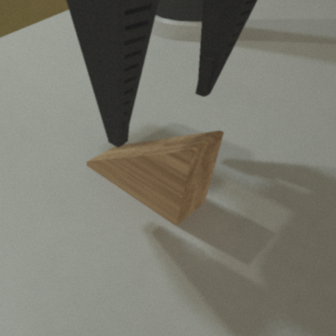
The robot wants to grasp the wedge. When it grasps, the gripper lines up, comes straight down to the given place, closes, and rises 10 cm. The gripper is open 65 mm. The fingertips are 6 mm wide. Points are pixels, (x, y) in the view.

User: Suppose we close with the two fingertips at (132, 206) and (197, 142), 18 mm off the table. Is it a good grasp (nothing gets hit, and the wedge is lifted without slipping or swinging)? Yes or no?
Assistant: Yes
